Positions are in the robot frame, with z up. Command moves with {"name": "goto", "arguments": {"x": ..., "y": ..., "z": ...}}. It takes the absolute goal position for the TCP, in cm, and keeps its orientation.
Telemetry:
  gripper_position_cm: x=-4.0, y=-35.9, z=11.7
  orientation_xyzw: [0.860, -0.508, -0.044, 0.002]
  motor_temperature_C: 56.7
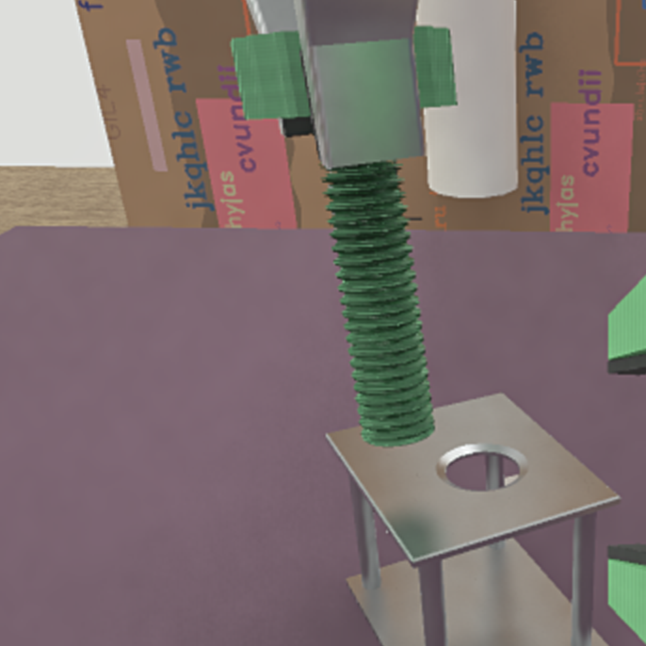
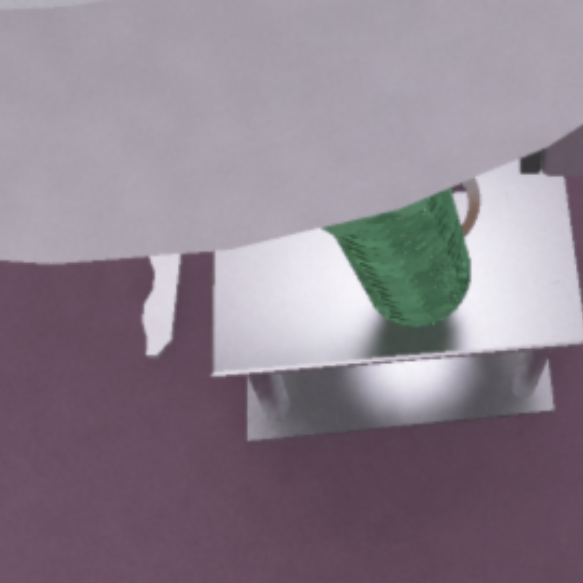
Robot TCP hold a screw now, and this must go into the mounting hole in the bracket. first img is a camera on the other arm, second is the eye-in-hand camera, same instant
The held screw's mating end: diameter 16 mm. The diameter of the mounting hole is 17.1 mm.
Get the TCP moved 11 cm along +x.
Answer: {"name": "goto", "arguments": {"x": 7.0, "y": -35.9, "z": 11.7}}
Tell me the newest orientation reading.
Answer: [0.860, -0.508, -0.044, 0.002]
